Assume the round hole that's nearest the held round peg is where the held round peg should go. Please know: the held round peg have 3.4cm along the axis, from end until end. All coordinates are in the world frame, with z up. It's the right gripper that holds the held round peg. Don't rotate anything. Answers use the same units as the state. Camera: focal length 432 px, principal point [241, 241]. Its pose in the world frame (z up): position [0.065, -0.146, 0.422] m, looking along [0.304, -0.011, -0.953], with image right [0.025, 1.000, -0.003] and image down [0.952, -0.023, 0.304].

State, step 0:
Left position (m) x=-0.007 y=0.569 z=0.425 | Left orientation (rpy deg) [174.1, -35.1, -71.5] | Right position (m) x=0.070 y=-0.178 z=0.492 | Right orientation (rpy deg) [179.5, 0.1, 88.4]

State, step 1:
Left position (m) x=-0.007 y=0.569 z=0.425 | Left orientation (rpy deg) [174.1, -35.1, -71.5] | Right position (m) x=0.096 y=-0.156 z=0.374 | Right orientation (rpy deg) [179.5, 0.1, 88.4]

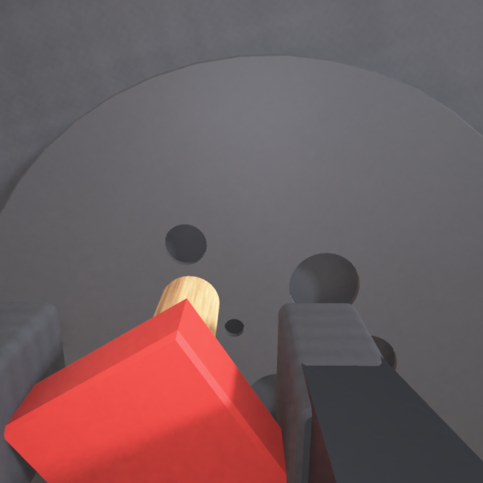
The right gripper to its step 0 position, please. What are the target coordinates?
x=0.070 y=-0.178 z=0.492

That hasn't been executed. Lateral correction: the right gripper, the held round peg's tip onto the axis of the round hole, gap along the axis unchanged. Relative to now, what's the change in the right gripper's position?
x=-0.001 y=-0.005 z=0.000

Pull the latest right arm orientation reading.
[179.5, 0.1, 88.4]
